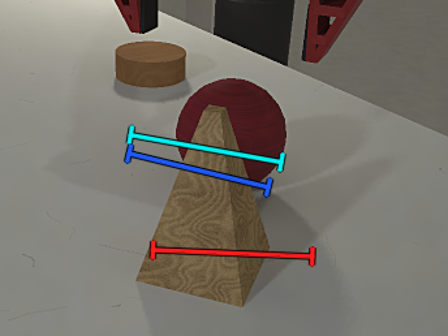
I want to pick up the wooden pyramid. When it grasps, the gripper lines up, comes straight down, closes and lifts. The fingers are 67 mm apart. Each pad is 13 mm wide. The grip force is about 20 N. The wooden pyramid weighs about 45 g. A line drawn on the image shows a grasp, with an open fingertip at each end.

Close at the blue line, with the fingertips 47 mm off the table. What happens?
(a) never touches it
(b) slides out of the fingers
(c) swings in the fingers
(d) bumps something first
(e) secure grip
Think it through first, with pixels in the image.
Open fingertips: (129, 153) and (268, 187)
Way in: clear.
The fingers overlap it by 30 mm from their tips.
Width at the pads: 23 mm
Once gripped, the pads press on it about 15° from head-on.
Weight: about 45 g
Center of mass: (208, 222), 0 mm horizontally from the middle of where it's gripped
The pads can hold that.
Answer: e
